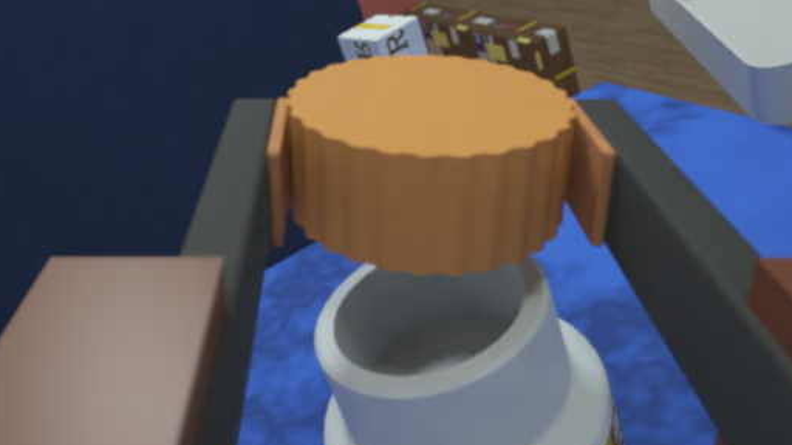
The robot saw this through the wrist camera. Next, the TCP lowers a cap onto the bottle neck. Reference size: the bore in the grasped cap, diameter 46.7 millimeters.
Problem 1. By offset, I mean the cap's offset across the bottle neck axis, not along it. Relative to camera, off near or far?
Far
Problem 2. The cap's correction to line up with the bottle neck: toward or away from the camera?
Toward
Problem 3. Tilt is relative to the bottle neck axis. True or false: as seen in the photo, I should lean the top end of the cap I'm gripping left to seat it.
True
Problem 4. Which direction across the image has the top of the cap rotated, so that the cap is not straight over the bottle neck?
Right
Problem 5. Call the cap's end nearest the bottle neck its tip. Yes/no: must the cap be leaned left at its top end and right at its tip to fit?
yes
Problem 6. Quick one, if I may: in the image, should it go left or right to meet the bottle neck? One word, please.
left
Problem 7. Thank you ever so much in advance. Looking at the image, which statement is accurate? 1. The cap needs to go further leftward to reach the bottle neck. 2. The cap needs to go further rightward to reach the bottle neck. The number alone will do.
1
